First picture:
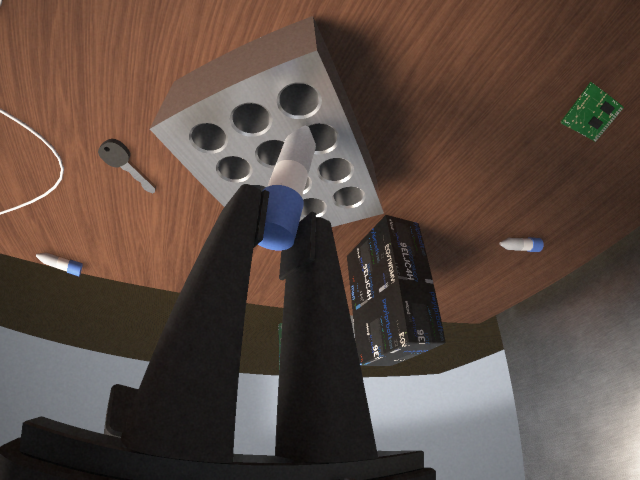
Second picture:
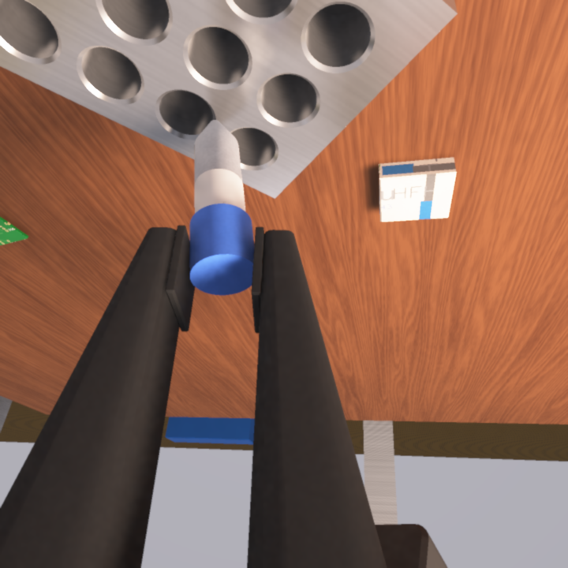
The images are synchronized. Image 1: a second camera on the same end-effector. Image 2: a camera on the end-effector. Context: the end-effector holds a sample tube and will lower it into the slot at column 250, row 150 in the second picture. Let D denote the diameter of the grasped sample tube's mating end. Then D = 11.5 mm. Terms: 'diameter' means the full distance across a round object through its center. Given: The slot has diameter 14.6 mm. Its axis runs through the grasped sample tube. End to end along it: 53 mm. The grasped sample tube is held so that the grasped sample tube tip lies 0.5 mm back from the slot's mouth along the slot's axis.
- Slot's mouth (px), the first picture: x=299, y=101
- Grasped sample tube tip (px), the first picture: x=305, y=128
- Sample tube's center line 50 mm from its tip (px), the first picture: x=272, y=229
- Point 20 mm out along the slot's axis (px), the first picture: x=299, y=134
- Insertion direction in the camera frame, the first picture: [-0.05, -0.84, 0.55]
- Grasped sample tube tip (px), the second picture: x=215, y=124
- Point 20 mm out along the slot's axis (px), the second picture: x=242, y=202
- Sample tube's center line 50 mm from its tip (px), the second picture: x=223, y=266
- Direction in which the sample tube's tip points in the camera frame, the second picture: [-0.12, -0.80, 0.58]
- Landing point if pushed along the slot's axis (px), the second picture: x=215, y=123
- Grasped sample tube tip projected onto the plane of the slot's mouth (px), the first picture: x=305, y=127

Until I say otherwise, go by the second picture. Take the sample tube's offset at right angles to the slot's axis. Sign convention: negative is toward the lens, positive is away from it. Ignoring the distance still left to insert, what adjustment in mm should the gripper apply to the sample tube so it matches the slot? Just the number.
6.7

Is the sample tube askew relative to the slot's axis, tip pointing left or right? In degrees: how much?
Left, 9.5 degrees

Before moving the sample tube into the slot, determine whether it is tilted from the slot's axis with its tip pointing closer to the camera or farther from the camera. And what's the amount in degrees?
Farther, 8.3 degrees

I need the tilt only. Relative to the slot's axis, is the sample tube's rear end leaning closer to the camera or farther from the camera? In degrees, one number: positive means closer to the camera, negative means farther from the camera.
+8.3

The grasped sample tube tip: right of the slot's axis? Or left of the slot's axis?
Left

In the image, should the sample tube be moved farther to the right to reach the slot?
Yes

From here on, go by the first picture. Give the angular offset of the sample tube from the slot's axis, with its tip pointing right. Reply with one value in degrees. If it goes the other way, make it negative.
+12.5

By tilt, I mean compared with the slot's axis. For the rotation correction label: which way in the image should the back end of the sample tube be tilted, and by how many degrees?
Right, 12.5°
